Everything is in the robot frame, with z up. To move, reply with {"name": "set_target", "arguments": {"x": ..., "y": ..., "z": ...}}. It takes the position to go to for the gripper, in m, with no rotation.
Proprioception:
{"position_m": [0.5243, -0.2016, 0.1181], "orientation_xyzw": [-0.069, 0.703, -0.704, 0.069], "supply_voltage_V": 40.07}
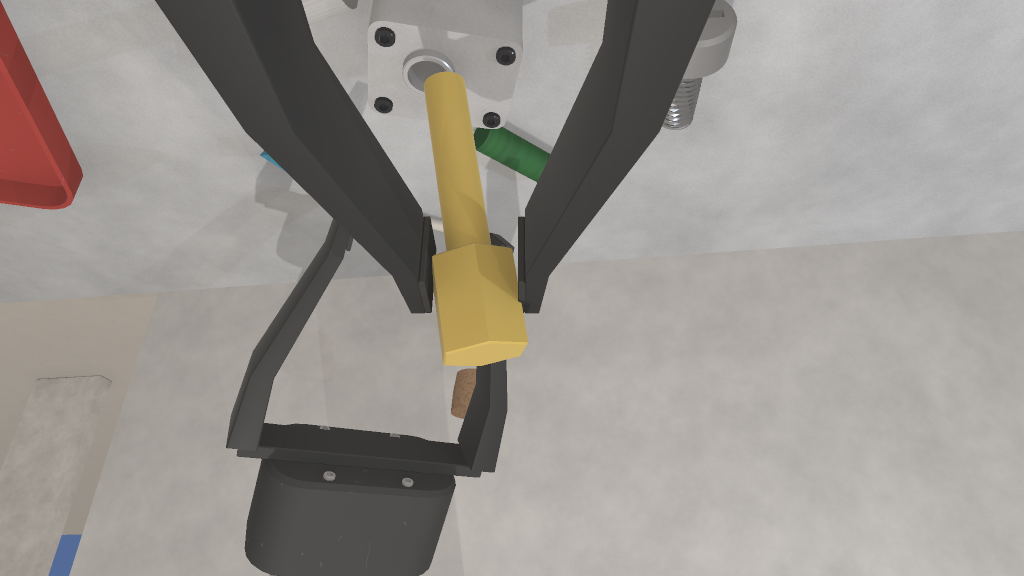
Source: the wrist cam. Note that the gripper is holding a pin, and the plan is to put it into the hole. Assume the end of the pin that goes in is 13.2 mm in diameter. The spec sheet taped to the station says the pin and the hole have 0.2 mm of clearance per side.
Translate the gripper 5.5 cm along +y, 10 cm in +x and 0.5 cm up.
{"name": "set_target", "arguments": {"x": 0.6243, "y": -0.1466, "z": 0.1231}}
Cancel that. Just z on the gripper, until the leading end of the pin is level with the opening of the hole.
{"name": "set_target", "arguments": {"x": 0.5243, "y": -0.2016, "z": 0.1095}}
